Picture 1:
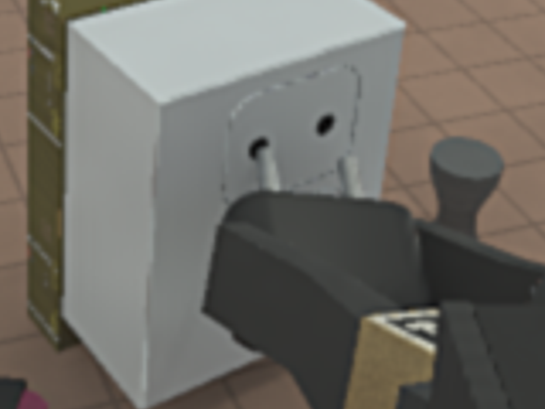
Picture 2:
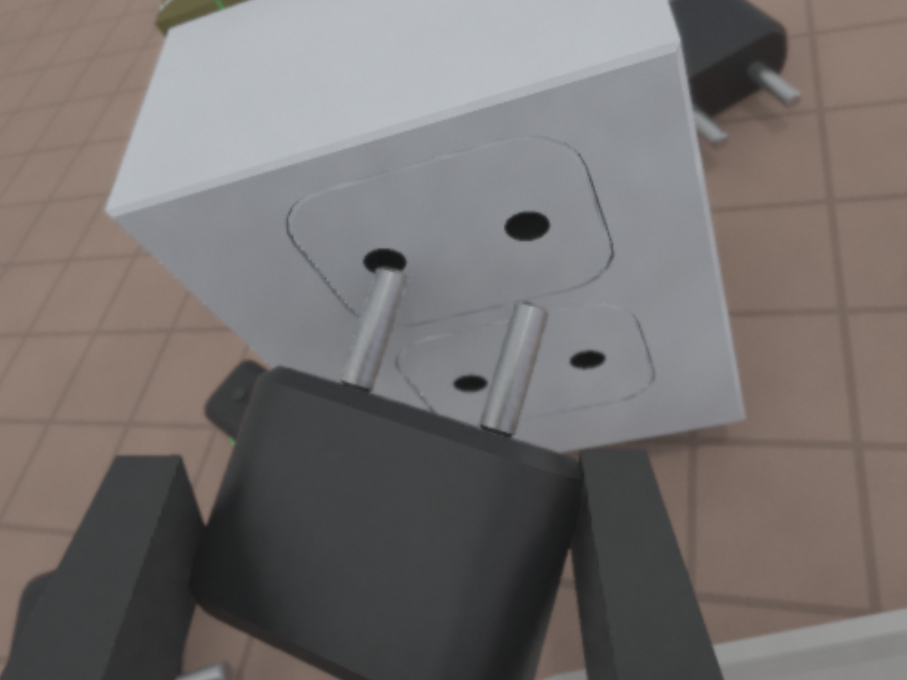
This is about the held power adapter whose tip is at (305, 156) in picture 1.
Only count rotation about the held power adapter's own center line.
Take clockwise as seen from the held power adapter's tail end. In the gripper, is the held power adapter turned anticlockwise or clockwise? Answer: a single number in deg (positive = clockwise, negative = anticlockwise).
-19
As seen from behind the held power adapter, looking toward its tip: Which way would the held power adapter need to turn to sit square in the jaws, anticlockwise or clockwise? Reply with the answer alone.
clockwise
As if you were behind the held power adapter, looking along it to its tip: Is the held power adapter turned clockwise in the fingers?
no
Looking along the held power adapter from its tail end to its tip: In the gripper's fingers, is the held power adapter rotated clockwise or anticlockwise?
anticlockwise
